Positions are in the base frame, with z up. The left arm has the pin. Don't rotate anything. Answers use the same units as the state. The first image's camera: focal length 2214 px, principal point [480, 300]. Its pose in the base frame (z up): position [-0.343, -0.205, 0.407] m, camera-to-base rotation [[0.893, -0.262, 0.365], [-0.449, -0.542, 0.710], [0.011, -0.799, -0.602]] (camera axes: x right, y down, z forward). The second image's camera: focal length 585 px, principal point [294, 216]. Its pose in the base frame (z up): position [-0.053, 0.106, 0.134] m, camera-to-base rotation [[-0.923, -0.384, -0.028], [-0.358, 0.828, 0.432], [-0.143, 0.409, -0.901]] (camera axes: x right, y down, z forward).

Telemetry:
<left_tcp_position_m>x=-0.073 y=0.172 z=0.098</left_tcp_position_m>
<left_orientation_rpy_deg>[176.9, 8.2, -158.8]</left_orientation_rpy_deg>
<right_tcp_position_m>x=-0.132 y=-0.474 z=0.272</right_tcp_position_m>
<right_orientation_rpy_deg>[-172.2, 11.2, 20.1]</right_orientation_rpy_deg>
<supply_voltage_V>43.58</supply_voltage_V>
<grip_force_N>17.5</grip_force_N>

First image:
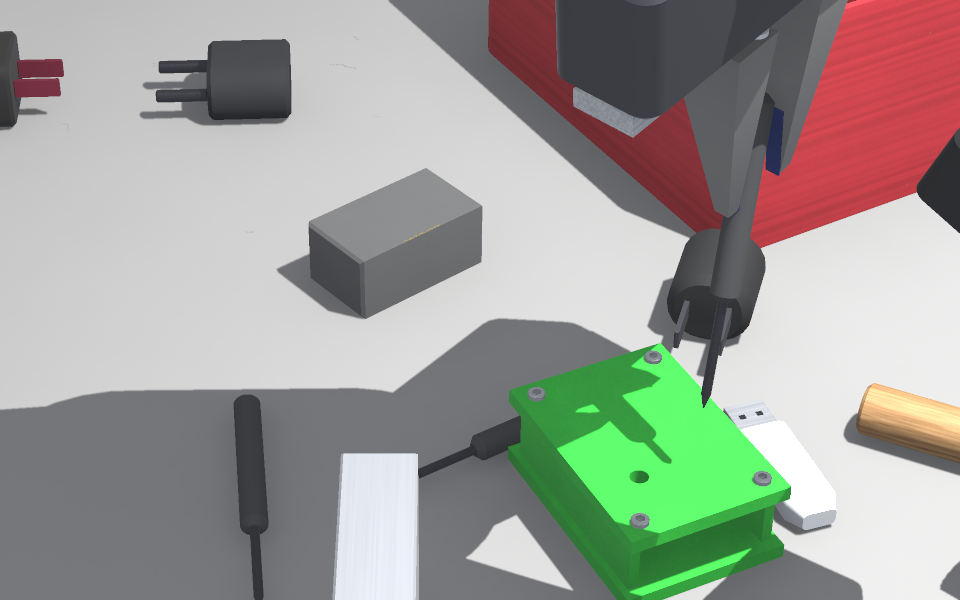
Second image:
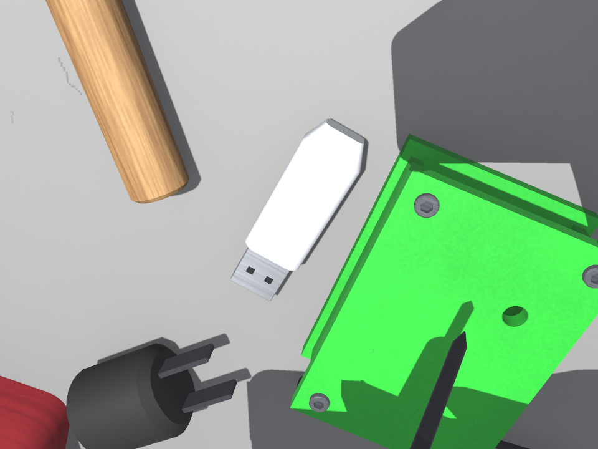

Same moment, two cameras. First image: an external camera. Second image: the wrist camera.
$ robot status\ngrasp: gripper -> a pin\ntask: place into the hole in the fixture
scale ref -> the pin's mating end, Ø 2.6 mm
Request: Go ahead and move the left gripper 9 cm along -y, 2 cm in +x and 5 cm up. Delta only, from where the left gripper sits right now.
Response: x=0.020 y=-0.090 z=0.050
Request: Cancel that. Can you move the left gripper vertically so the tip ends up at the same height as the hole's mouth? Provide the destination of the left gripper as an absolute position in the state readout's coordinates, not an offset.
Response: x=-0.073 y=0.172 z=0.078
